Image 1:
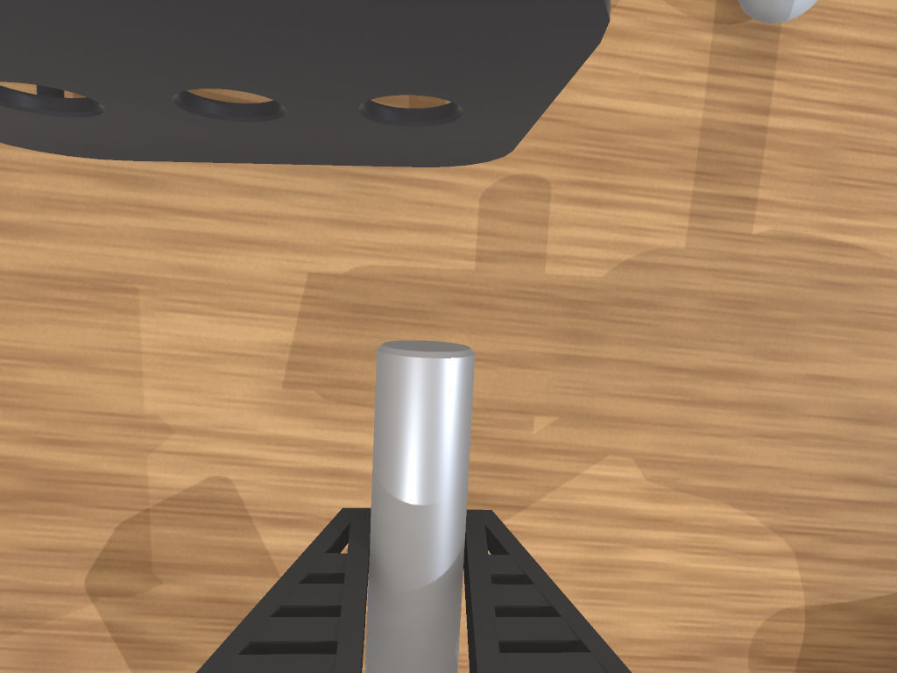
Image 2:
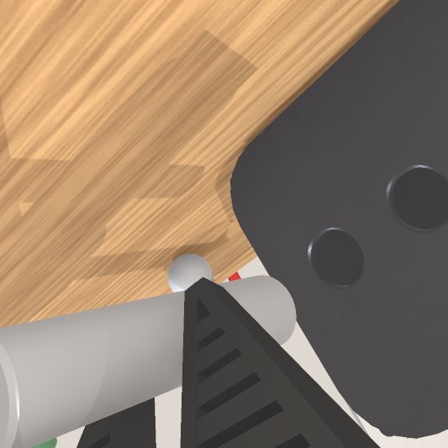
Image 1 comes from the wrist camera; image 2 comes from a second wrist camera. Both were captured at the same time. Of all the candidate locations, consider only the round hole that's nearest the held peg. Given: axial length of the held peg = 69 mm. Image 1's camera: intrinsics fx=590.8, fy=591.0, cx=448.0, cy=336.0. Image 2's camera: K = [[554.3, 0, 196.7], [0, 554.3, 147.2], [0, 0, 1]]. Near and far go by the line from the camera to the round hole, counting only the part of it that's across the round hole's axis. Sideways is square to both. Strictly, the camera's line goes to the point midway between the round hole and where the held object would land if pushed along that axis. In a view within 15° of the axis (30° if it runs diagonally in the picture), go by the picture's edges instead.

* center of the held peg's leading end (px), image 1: [426, 345]
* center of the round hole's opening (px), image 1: [411, 112]
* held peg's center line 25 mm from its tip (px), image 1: [419, 496]
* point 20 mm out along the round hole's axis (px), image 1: [411, 235]
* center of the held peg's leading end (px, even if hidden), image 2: [266, 310]
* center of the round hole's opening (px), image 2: [335, 258]
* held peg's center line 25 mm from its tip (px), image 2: [195, 332]
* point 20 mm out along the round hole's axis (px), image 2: [299, 269]
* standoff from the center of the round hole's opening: 37.9 mm
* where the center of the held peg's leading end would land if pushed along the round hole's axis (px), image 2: [341, 281]
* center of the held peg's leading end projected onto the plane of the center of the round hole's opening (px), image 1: [426, 101]
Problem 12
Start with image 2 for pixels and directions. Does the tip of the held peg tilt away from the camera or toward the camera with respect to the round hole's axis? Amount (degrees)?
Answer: 2° away
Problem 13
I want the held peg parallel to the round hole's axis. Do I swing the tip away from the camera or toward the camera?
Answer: toward
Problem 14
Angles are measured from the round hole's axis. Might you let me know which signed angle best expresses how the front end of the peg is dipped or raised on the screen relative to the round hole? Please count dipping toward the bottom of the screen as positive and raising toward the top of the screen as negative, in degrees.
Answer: +3°
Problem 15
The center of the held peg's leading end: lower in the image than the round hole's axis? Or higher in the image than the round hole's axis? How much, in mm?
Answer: 6.2 mm lower
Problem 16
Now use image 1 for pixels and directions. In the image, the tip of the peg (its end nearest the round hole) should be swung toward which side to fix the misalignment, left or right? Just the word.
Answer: left
